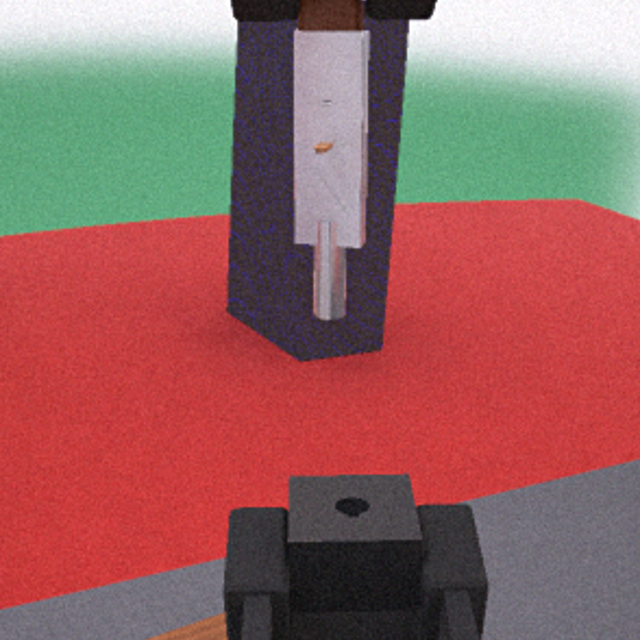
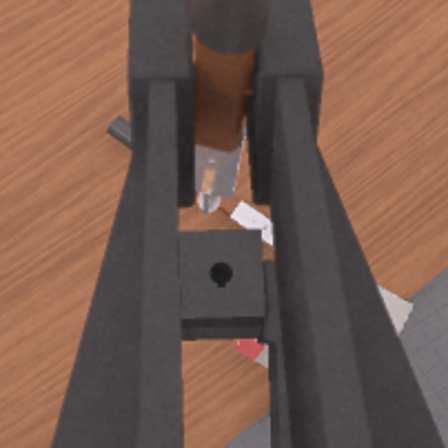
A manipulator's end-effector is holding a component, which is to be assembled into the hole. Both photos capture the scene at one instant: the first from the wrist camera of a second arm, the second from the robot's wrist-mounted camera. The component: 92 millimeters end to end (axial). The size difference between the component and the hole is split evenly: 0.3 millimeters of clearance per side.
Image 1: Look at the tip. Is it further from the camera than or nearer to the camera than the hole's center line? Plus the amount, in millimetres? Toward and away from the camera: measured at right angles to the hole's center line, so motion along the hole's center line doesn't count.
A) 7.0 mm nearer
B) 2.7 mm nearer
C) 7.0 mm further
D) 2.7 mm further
C

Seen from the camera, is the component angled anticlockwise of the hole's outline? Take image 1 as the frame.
No

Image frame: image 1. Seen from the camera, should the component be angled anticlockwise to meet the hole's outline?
Yes

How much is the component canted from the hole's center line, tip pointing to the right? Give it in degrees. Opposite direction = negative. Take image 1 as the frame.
-1
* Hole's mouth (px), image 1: (352, 505)
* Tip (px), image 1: (329, 314)
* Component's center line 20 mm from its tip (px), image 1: (330, 151)
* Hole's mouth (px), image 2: (221, 273)
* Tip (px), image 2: (208, 201)
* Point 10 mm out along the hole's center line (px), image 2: (222, 259)
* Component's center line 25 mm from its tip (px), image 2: (214, 152)
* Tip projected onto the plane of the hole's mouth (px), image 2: (206, 237)
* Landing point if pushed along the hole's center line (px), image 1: (330, 479)

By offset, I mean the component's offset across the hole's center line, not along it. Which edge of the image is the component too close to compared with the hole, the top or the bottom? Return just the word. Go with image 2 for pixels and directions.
top

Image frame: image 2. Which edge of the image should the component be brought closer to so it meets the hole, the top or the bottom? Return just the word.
bottom
